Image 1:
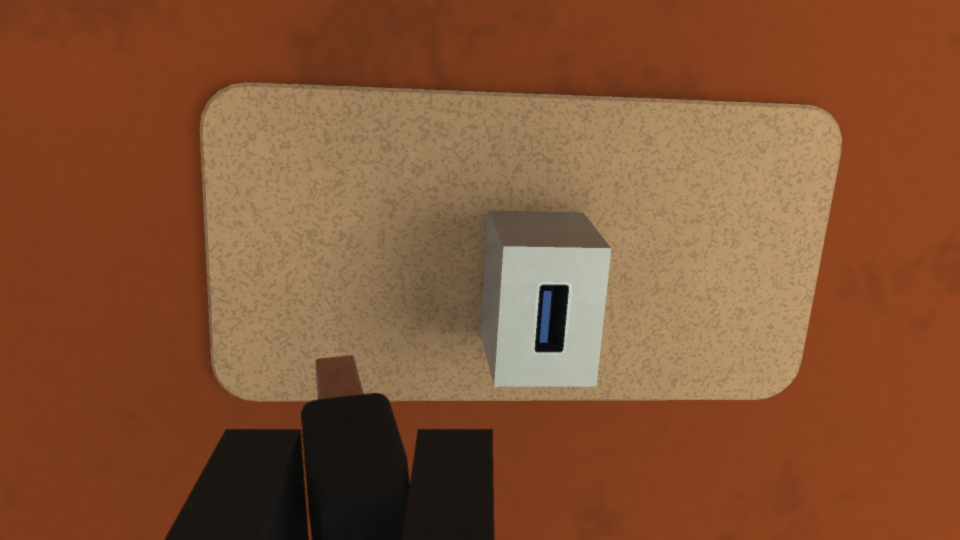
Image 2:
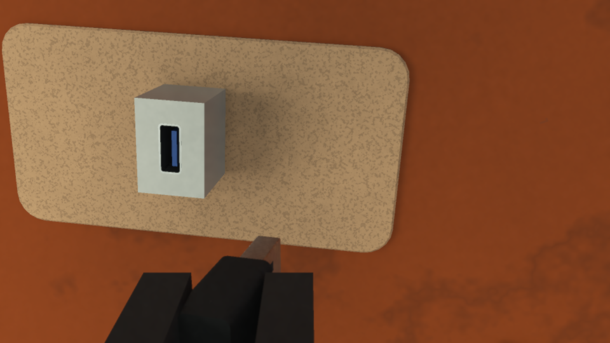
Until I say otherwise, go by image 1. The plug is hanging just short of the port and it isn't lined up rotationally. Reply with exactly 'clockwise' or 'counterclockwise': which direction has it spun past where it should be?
counterclockwise
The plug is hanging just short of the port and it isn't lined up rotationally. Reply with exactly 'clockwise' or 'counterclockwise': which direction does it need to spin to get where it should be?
clockwise
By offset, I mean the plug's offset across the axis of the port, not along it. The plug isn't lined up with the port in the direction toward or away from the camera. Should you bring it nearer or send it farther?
Farther
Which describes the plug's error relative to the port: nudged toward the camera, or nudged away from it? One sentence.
It's nudged toward the camera.
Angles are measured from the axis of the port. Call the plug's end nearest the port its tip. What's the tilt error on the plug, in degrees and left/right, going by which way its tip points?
7° left
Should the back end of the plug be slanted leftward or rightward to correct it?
It should be slanted leftward.
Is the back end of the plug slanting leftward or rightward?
It slants rightward.
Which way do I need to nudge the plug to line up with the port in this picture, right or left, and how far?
Right, 31.8 mm
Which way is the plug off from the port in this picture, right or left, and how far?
Left, 31.8 mm
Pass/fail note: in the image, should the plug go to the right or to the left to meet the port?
To the right
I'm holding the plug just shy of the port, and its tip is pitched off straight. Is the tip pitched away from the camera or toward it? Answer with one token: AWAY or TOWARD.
TOWARD
